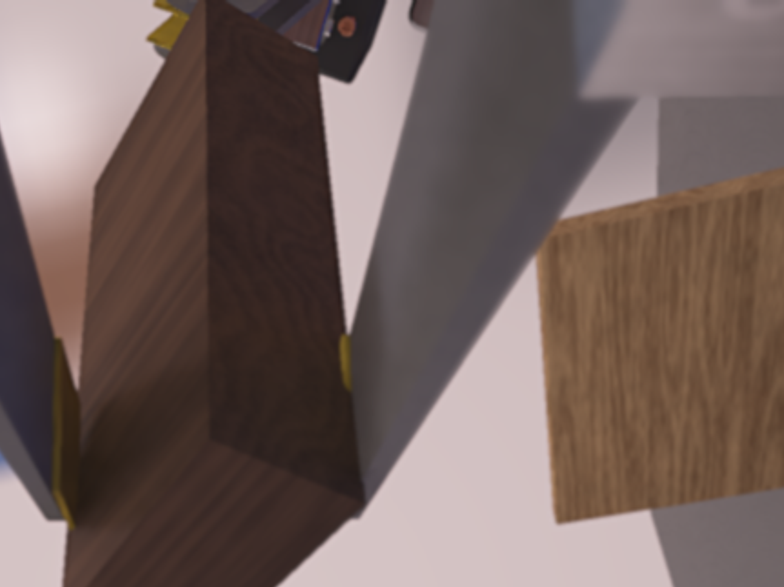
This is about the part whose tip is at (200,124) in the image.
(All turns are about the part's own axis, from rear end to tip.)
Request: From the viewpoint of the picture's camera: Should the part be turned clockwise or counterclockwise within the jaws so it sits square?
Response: Counterclockwise
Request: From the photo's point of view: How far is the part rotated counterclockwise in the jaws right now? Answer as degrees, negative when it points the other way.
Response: -31
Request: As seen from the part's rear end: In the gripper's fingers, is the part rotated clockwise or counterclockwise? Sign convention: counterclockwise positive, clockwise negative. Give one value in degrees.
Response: -31
